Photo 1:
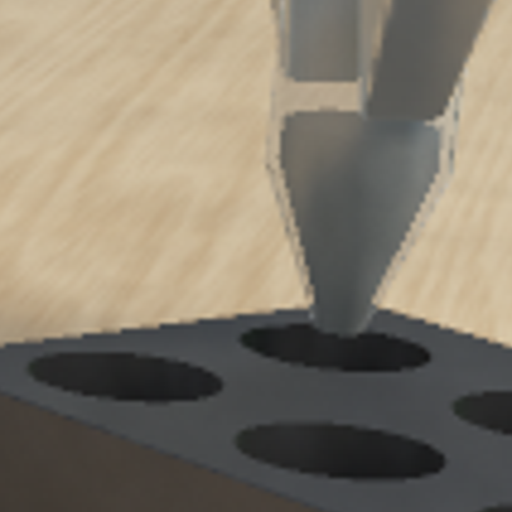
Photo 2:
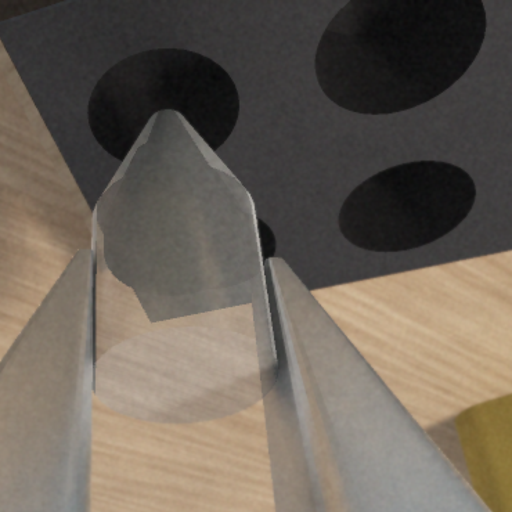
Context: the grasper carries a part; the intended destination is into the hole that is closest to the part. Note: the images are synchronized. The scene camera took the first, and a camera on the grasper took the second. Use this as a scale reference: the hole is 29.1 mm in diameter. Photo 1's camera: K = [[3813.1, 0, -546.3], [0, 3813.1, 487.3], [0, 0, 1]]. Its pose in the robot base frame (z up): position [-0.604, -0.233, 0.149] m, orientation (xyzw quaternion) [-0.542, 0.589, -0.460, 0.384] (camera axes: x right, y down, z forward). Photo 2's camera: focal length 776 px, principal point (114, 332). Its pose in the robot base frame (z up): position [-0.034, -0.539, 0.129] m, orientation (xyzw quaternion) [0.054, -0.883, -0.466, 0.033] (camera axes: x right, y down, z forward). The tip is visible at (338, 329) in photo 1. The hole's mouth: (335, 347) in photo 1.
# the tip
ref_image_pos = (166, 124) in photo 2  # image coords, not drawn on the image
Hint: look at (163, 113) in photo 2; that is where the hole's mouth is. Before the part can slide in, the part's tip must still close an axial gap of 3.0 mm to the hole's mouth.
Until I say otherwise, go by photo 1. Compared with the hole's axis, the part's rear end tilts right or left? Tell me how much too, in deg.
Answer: 0°
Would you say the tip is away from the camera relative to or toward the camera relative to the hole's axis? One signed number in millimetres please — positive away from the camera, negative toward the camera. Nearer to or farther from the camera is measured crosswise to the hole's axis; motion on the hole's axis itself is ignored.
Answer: -0.5
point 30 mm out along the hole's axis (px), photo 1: (357, 155)
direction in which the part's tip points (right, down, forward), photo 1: [-0.05, 0.96, 0.28]
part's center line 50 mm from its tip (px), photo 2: (181, 343)
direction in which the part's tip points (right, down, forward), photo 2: [-0.01, -0.83, 0.56]
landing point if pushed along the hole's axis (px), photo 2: (165, 113)
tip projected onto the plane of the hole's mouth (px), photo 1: (336, 348)
